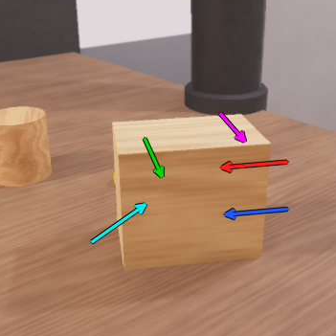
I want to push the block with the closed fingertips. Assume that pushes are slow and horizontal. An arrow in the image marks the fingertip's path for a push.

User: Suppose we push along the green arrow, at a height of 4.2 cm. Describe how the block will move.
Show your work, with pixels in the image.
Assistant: The push goes from (144, 139) to (161, 175).
In the image, it goes mostly down.
The center of mass is at (185, 188). Projected to the push's height, it's at (185, 174).
The push's line passes left of the center of mass.
Pushing down, left of the center of mass, turns it counterclockwise.
Answer: It slides, and turns counterclockwise by about 35° (seen from above).
